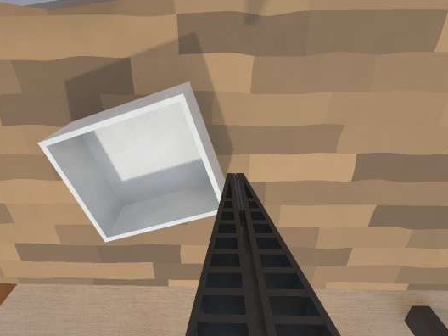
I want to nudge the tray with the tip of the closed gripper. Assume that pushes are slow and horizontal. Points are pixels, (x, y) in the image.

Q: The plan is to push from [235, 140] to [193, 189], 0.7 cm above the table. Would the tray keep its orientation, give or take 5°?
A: No.
